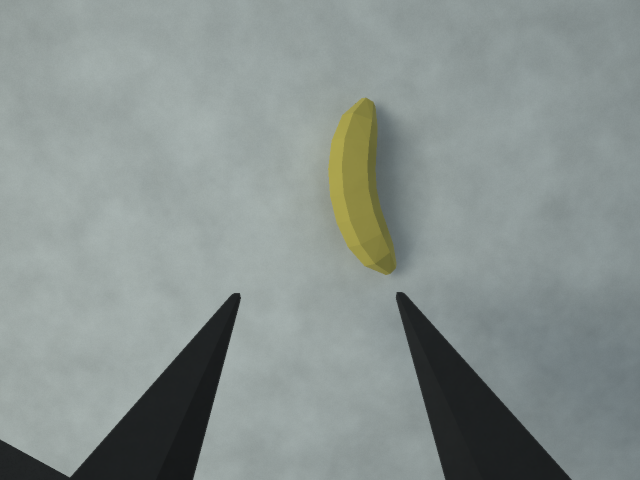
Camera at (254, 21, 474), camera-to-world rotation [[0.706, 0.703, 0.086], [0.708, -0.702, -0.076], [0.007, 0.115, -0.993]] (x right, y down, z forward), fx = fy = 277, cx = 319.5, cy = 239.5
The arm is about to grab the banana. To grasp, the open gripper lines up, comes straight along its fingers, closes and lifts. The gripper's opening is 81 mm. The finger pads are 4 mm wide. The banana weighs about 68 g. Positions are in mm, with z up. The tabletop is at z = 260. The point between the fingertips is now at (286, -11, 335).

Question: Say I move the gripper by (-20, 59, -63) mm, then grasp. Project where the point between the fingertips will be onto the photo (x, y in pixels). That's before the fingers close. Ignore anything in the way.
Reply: (356, 192)

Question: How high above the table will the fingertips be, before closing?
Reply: 11 mm

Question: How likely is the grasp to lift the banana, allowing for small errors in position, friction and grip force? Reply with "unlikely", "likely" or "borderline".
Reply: likely

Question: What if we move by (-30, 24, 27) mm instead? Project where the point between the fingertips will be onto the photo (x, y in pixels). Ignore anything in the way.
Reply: (308, 225)

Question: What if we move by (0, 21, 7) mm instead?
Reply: (348, 270)

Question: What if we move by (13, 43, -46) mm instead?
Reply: (376, 243)

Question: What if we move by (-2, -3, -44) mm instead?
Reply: (314, 275)
